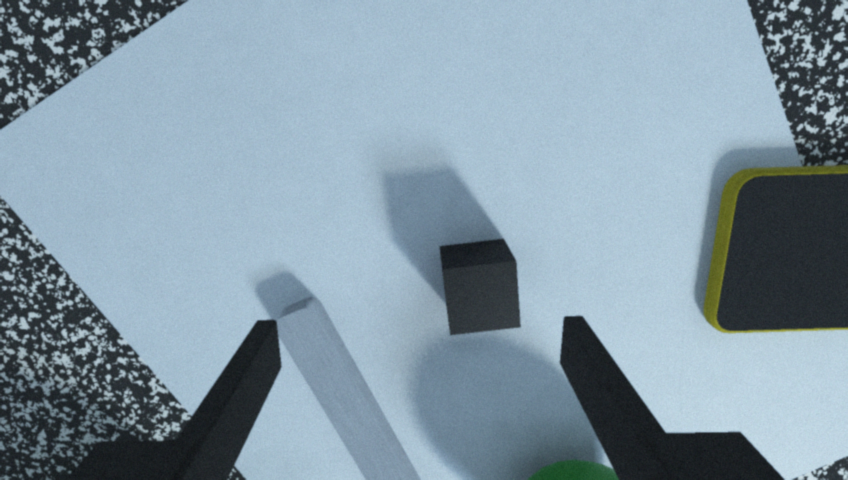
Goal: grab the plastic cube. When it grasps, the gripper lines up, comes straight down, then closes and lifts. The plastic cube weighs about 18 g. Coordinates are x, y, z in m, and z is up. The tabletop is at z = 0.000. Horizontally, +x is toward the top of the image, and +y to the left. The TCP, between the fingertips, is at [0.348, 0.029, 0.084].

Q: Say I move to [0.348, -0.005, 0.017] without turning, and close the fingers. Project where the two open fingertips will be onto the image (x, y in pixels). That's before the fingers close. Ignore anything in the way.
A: [417, 252] and [601, 250]

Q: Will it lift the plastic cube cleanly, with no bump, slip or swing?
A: Yes.

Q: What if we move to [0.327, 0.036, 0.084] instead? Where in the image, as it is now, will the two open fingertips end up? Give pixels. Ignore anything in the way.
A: [260, 411] and [527, 407]

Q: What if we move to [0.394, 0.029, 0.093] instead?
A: [247, 166] and [592, 162]

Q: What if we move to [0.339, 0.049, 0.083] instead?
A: [208, 370] and [481, 366]

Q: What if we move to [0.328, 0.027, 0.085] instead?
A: [294, 408] and [562, 404]

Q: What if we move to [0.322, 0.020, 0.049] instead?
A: [343, 358] and [552, 355]

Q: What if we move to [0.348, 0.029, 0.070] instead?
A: [293, 317] and [546, 314]
